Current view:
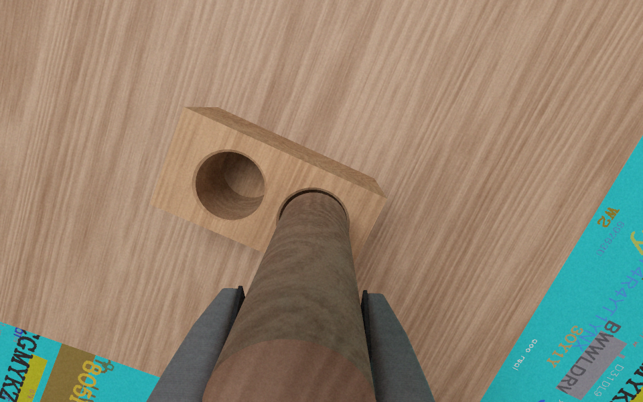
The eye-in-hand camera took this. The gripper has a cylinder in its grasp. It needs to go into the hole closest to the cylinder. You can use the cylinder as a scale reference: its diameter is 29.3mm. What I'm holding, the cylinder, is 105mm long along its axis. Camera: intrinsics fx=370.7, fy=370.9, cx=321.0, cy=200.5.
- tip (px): (313, 224)
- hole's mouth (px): (312, 223)
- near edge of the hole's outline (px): (317, 190)
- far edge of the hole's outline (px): (308, 255)
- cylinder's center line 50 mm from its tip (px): (307, 274)
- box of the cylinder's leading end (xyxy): [280, 192, 347, 256]
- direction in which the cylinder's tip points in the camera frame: [0.02, -0.24, 0.97]
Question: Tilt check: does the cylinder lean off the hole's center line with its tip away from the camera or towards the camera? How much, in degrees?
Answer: 0 degrees
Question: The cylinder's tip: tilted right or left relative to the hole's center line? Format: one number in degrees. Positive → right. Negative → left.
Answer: 0
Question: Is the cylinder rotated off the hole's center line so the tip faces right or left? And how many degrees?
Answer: 0 degrees
